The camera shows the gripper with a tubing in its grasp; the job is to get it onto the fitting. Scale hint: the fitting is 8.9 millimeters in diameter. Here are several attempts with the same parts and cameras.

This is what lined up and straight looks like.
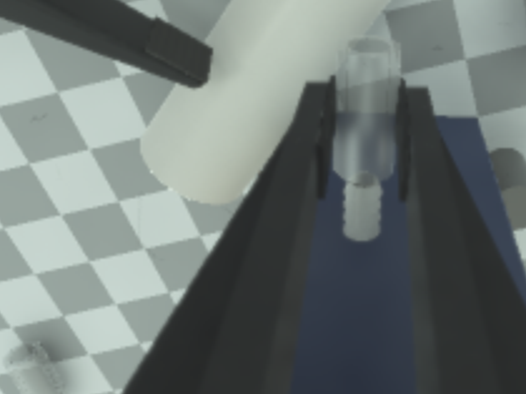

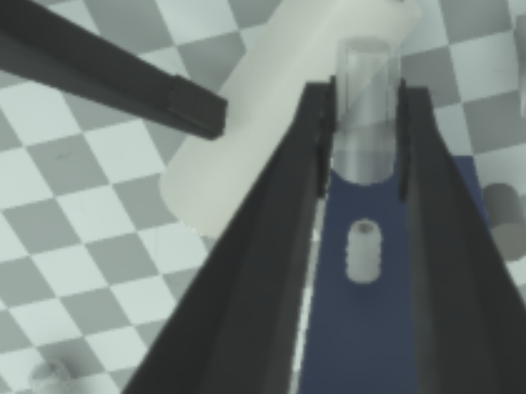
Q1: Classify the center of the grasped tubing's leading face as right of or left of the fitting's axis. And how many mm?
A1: left, 0.9 mm
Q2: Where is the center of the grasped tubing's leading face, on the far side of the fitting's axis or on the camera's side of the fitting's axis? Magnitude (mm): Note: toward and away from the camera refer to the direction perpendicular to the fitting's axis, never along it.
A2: camera's side, 7.0 mm
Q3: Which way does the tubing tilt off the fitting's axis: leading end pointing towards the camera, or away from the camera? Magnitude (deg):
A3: 0°
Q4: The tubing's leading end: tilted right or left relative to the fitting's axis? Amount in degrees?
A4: 0°
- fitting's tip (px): [365, 227]
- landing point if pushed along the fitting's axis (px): [360, 244]

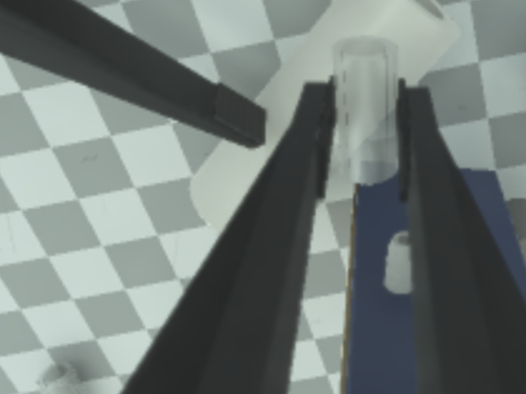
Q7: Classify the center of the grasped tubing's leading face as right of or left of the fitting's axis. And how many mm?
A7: left, 11.0 mm
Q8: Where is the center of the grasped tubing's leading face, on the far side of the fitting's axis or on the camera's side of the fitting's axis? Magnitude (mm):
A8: camera's side, 7.9 mm
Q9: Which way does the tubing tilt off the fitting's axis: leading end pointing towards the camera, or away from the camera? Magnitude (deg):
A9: away, 4°
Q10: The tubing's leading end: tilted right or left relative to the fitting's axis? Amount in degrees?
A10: right, 6°
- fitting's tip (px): [405, 240]
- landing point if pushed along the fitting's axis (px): [360, 254]

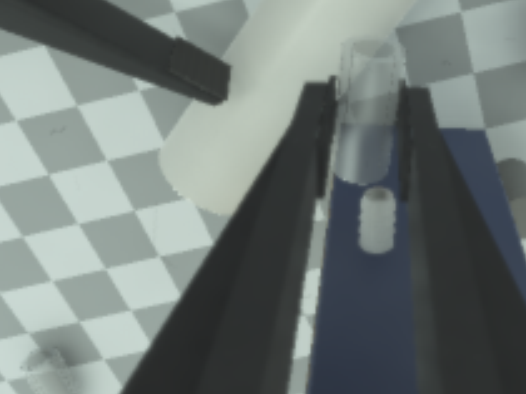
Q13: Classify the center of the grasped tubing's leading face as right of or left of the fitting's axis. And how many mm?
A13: left, 5.0 mm
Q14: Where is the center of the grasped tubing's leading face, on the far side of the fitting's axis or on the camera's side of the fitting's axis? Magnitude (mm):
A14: camera's side, 2.2 mm
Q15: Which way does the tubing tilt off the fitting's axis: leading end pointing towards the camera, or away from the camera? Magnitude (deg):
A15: away, 3°
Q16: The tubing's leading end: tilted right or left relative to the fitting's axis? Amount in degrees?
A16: left, 5°
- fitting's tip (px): [378, 194]
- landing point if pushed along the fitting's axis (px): [357, 198]

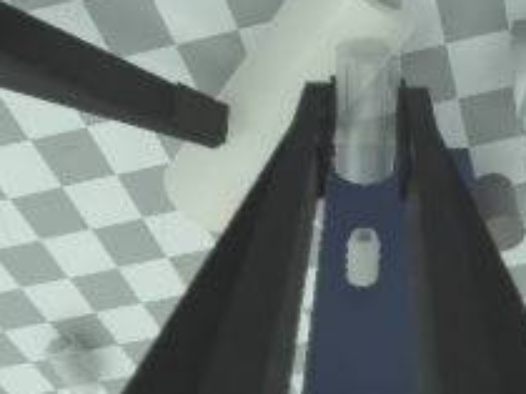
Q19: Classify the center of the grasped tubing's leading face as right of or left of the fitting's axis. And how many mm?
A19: left, 0.7 mm
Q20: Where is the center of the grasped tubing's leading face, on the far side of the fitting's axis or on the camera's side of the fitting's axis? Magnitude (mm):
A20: camera's side, 8.1 mm
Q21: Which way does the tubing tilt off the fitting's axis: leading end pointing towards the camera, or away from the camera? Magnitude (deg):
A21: 0°
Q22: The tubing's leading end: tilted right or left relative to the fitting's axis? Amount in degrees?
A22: 0°
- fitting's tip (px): [364, 236]
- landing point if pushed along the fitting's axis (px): [360, 257]

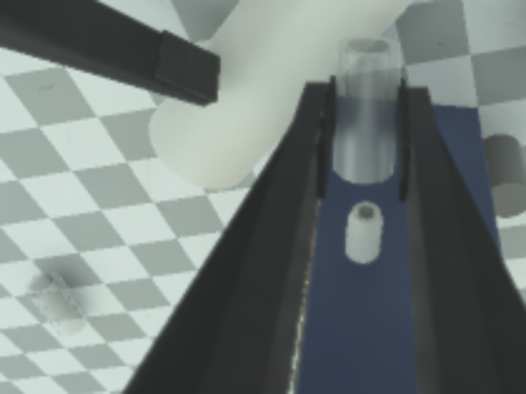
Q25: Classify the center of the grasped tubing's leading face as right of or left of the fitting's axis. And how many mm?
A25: left, 1.6 mm
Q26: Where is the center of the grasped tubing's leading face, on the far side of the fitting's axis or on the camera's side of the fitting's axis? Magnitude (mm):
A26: camera's side, 1.0 mm
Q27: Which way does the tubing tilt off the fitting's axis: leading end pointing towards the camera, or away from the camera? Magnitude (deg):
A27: towards, 12°
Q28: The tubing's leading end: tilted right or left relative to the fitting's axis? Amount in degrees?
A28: right, 3°
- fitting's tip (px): [366, 212]
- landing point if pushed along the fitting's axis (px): [359, 214]
